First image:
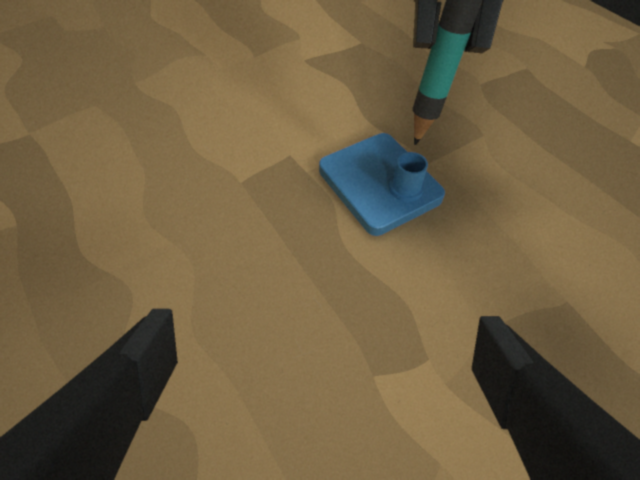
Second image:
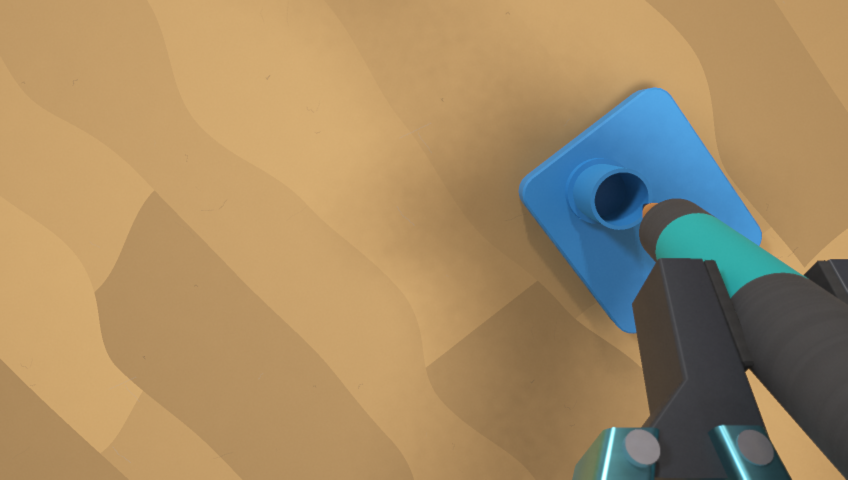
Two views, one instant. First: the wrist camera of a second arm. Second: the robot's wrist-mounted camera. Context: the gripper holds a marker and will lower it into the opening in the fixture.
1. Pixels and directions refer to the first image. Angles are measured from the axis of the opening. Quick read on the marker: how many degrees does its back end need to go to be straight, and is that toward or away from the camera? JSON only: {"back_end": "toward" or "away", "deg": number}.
{"back_end": "toward", "deg": 8}
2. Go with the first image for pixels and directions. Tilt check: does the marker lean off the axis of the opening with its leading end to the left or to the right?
left
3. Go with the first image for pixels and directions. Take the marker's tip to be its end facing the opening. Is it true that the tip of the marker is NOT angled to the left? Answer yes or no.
no
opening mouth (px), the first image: (412, 162)
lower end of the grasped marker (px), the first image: (415, 144)
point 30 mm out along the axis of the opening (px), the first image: (421, 128)
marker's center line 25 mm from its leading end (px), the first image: (426, 110)
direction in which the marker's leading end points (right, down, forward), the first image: [-0.11, 0.65, 0.75]
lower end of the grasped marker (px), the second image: (645, 206)
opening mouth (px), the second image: (621, 199)
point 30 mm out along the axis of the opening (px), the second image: (659, 213)
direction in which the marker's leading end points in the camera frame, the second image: [0.08, -0.31, 0.95]
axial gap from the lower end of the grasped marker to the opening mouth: 17 mm
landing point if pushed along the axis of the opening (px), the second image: (625, 199)
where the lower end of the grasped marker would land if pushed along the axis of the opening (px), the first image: (410, 162)
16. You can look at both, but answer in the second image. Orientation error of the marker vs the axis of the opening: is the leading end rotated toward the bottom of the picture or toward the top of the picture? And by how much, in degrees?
8 degrees up
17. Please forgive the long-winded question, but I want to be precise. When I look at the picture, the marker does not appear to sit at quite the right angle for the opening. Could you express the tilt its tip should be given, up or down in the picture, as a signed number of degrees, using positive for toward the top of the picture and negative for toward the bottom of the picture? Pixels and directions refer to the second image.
-8°
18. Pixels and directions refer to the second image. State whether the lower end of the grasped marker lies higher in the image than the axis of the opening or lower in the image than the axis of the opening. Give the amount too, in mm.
0 mm
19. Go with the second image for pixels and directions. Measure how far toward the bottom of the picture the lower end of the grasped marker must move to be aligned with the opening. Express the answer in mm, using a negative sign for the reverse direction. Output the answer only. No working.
0
